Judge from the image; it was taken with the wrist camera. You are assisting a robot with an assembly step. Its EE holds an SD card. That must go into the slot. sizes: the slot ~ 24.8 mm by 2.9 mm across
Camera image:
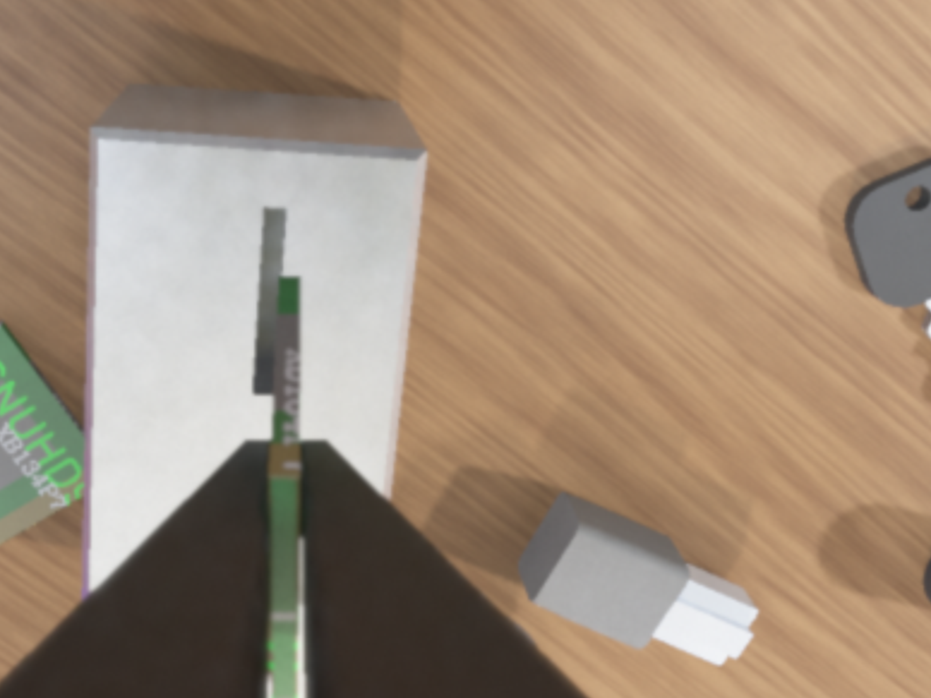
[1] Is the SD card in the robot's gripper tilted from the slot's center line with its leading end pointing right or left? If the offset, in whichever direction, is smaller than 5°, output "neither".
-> neither
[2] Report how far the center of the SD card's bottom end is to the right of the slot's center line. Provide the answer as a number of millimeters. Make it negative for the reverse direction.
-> +2
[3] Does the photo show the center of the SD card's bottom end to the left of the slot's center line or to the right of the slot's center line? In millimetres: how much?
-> 2 mm right
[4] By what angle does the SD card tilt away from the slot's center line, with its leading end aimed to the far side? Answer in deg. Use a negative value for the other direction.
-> -7.5
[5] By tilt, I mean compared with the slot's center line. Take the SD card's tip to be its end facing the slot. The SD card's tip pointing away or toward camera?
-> toward
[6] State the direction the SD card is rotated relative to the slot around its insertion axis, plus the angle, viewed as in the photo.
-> counterclockwise, 3.9°
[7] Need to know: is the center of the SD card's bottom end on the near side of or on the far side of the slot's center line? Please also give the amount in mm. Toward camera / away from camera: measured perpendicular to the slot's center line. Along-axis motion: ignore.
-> 3 mm to the near side
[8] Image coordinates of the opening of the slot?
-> (268, 304)
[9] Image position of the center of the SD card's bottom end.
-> (290, 386)
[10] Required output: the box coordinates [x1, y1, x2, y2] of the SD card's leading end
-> [278, 274, 301, 489]
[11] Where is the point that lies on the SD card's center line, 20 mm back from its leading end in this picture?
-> (286, 513)
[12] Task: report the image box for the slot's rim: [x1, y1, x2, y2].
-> [251, 206, 287, 396]
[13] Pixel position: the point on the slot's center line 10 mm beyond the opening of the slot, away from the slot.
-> (267, 332)
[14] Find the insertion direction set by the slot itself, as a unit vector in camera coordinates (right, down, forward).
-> [0.00, -0.30, 0.95]
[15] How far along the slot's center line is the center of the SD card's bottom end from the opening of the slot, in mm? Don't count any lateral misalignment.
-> 32 mm
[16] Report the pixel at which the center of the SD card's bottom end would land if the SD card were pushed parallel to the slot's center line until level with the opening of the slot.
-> (289, 284)
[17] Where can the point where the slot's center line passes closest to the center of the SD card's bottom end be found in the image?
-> (264, 411)
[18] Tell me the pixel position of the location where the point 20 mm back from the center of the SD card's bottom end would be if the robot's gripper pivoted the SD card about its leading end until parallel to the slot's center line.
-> (290, 485)
